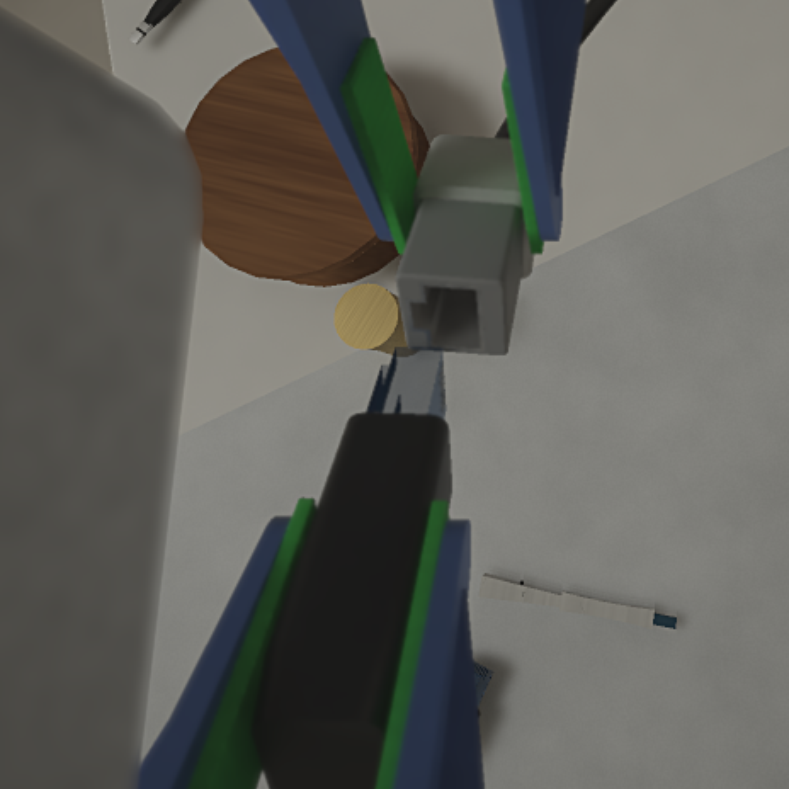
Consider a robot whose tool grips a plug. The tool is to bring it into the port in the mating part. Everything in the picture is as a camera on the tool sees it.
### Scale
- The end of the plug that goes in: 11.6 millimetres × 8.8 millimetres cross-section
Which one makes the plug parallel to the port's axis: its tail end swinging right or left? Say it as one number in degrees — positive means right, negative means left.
-1

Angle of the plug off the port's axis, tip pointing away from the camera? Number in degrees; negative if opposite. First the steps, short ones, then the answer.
If it were straight, the plug would be seen about 54° from end-on
It's seen about 41° from end-on
Its tail end leans 54 - 41 = 13° towards the camera, so its tip points away from the camera
So: 13

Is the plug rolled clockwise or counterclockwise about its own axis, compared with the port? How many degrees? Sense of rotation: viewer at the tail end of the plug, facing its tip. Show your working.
Across its tip, its midline runs from (391, 377) to (452, 378)
Matched to the port, that would run from (391, 377) to (452, 378)
So it's rolled about 0°
So: 0°

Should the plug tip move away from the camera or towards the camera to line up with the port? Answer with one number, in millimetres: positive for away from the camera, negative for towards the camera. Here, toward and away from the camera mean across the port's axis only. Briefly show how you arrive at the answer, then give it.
Tip at (421, 377), port at (453, 318)
Gap along the axis ≈ 1.5 mm
Pushed straight in, it lands at (424, 369)
Its miss has a component of 56.8 px away from the camera
Scale that way ≈ 4.5 px/mm
Offset = 56.8 / 4.5 = 12.6 mm
So: -12.6

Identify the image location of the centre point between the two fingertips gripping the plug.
(378, 531)

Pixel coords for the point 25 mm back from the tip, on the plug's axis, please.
(386, 518)

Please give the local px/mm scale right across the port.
7.4

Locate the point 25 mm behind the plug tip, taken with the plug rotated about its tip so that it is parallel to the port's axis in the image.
(376, 542)

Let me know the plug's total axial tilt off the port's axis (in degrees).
12
